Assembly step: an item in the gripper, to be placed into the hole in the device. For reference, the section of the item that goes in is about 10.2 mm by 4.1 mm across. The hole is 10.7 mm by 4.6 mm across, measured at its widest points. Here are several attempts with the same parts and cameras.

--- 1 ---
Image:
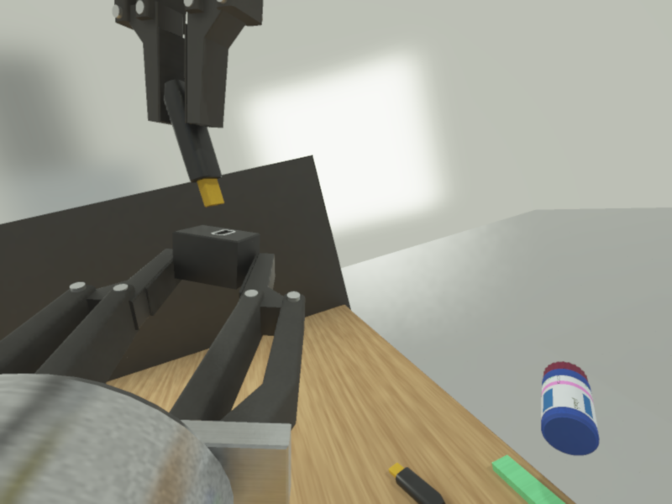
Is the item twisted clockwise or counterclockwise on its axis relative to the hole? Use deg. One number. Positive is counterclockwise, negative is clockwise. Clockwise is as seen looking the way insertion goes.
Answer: -1
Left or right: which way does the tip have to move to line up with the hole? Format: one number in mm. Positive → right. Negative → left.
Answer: 4.0
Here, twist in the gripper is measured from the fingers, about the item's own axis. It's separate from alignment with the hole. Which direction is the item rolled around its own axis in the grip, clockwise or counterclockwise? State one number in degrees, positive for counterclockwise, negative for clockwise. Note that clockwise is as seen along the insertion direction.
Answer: 14
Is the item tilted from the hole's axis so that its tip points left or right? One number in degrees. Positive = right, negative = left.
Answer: 18
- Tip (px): (214, 205)

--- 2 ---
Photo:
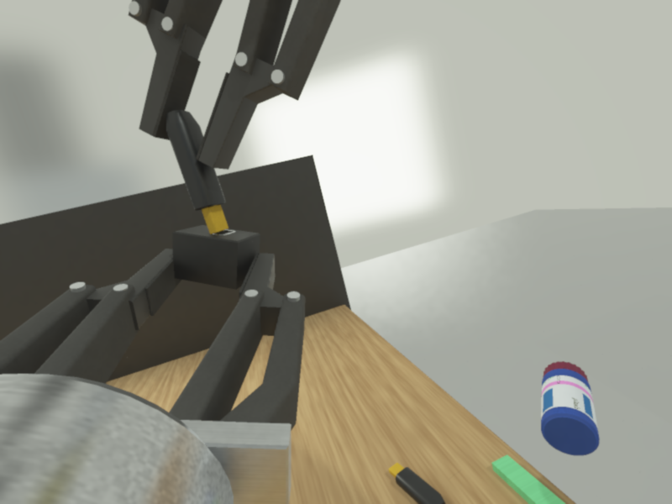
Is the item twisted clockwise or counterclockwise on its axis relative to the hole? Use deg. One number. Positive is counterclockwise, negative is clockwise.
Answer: 0
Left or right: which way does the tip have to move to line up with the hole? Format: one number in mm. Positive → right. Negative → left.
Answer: 1.8
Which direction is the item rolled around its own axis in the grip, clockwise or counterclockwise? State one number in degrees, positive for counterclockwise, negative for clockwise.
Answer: 2
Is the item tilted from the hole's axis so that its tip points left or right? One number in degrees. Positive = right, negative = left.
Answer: 20
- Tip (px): (219, 231)

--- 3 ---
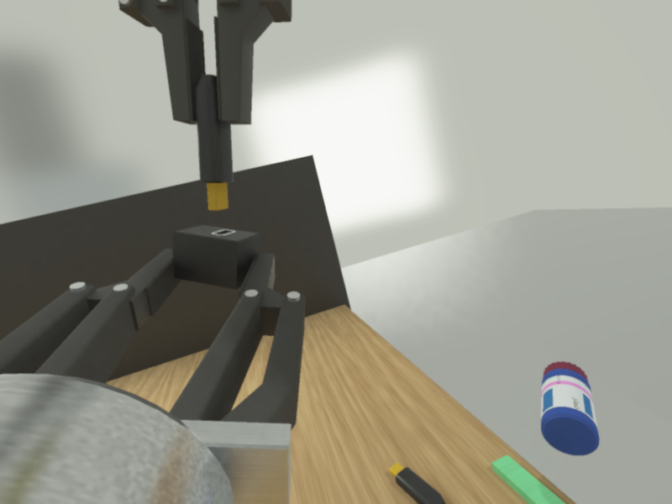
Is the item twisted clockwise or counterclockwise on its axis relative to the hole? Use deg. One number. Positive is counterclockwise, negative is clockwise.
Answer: 1
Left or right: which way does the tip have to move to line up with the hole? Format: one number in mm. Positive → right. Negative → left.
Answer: 2.4
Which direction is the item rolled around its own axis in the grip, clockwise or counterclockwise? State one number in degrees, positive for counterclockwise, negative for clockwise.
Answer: -4
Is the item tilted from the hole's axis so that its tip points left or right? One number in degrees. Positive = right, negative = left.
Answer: 4
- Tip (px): (218, 209)

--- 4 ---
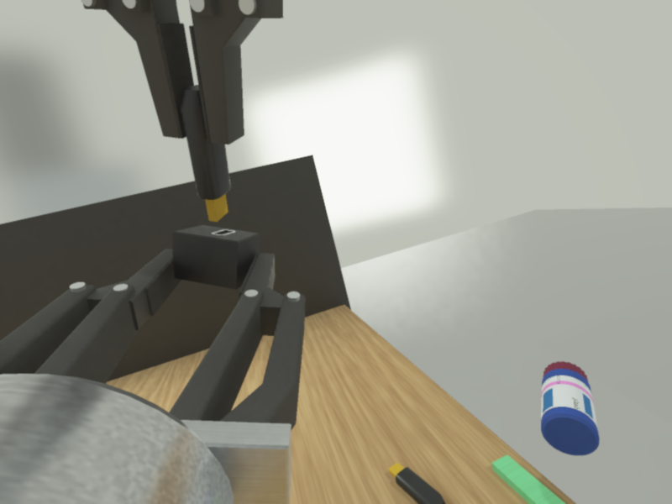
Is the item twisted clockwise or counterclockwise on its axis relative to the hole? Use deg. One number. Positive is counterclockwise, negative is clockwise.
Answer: 0
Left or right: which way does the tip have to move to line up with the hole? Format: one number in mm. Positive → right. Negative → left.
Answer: 2.3
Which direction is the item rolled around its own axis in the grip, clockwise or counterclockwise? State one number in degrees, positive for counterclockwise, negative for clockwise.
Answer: 0
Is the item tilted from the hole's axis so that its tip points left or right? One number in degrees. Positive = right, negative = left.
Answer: 9
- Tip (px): (218, 216)

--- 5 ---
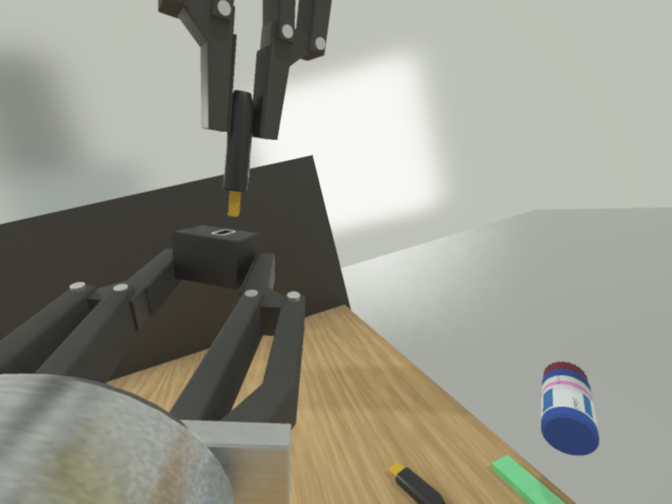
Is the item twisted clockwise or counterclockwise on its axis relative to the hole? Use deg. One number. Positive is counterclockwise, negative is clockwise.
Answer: 23
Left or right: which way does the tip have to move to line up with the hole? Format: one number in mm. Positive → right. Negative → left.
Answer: -4.1
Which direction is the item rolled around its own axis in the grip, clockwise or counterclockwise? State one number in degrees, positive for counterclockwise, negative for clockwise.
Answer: -22
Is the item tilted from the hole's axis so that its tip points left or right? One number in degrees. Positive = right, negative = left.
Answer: -2
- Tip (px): (233, 214)

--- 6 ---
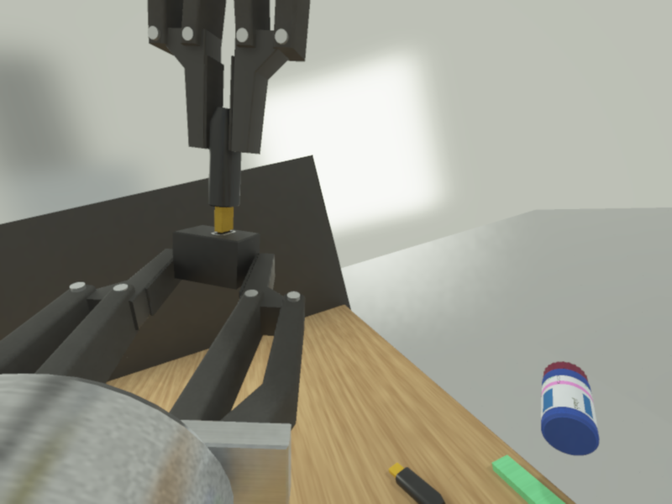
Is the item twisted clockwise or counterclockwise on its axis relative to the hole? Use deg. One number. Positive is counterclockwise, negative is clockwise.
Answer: 0
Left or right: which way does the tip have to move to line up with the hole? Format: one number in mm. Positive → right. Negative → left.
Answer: 0.0
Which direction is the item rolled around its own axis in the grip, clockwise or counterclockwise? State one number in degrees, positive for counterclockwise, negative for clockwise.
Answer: 0
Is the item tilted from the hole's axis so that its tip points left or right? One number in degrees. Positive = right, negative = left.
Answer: 0
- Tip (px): (223, 230)

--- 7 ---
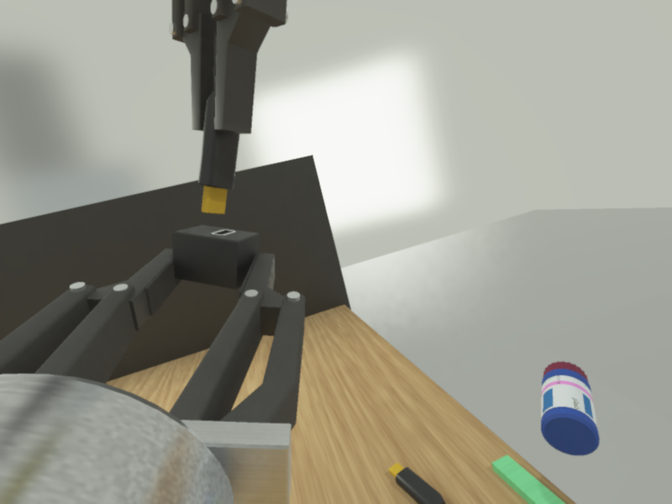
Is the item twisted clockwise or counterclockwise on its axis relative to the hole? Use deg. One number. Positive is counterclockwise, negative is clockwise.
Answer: -19
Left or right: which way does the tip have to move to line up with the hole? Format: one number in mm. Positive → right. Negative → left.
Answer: 4.7
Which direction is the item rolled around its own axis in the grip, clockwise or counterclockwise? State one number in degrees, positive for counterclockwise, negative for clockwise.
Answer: 13
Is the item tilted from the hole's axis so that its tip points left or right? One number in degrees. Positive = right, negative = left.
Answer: -5
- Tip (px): (213, 212)
